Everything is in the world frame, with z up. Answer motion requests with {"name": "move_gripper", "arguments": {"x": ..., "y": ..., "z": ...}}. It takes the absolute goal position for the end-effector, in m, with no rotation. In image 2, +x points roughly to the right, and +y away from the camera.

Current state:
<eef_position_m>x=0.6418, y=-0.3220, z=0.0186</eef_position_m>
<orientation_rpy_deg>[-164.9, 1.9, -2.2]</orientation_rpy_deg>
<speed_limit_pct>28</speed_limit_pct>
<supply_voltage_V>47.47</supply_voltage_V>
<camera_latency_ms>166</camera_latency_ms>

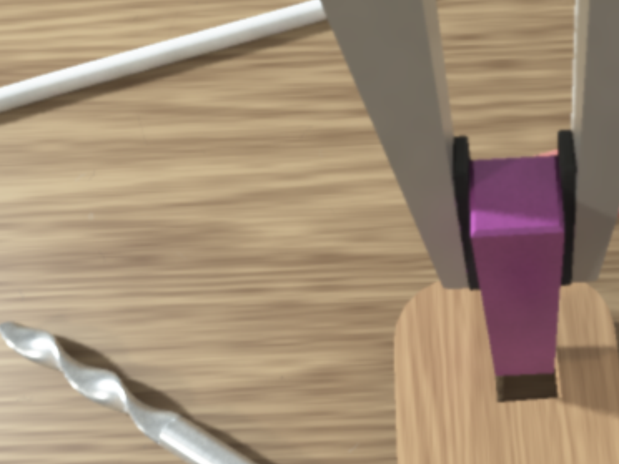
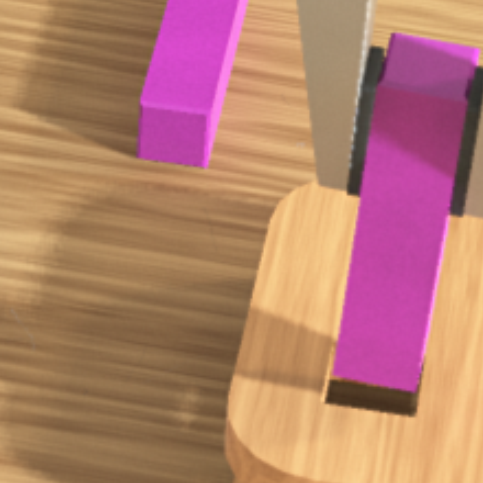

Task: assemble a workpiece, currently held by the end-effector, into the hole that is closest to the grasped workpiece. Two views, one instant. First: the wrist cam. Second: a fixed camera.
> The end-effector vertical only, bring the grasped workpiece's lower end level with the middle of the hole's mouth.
{"name": "move_gripper", "arguments": {"x": 0.6418, "y": -0.3220, "z": 0.0116}}
